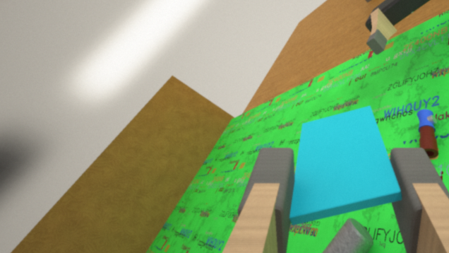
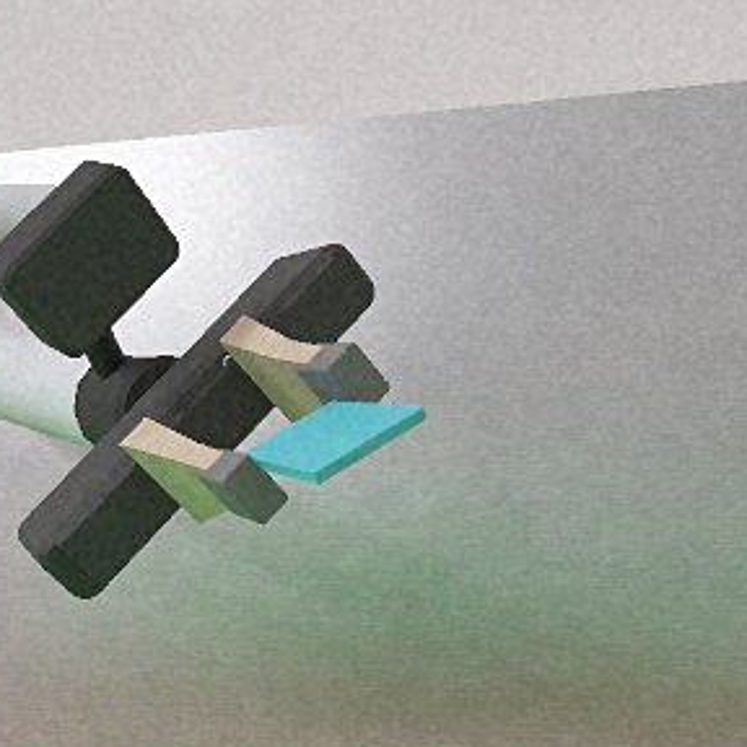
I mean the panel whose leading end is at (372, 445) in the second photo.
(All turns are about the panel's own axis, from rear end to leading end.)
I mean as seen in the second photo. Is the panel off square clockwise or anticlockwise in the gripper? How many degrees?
16 degrees clockwise

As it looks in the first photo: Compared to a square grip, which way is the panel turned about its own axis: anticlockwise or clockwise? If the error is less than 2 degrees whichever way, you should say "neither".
Anticlockwise

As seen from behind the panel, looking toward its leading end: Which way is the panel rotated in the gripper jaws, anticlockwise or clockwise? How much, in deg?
16 degrees anticlockwise

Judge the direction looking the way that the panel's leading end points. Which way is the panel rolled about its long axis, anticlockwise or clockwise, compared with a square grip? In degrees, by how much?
16 degrees anticlockwise
